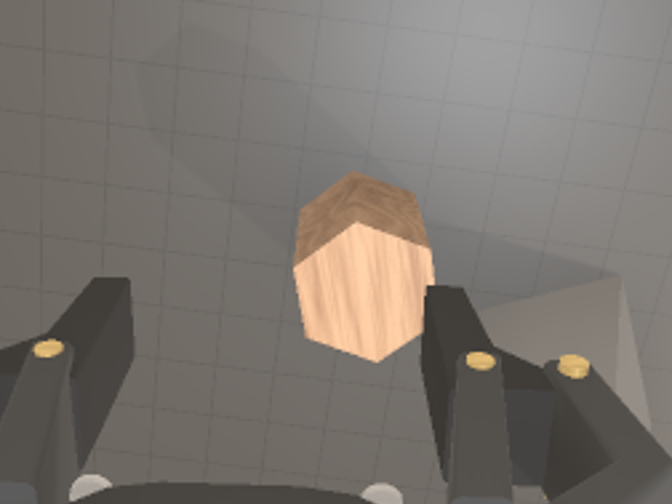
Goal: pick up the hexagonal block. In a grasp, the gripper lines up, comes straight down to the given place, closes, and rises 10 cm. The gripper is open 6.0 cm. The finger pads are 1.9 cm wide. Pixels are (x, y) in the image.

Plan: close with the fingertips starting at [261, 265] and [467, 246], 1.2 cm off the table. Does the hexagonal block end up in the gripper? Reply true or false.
true
